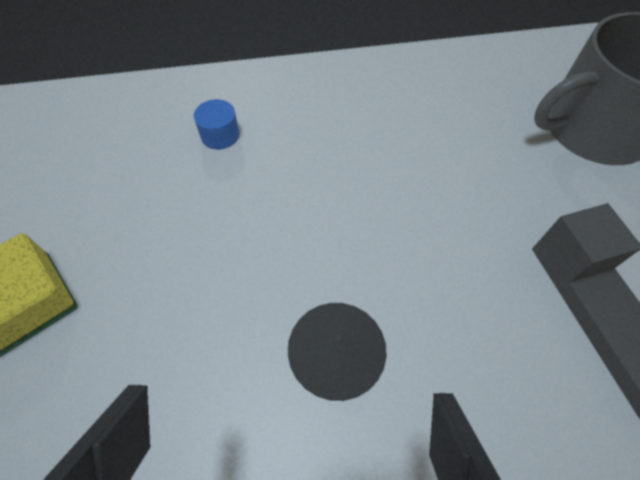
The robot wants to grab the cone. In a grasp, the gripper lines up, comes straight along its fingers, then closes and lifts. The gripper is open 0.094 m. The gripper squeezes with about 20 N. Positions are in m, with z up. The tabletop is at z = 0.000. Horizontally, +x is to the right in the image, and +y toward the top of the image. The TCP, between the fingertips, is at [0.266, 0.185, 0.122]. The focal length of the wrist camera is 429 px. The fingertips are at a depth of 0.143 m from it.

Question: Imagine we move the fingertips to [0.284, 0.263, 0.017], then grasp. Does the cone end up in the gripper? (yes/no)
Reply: no

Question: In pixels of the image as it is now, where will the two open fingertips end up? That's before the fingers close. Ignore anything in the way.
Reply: [258, 309] and [406, 313]

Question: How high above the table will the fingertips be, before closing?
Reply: 0.017 m

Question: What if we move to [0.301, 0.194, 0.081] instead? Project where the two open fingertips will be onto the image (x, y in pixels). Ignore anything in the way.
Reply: [269, 405] and [490, 411]

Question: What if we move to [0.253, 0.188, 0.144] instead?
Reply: [82, 392] and [403, 400]
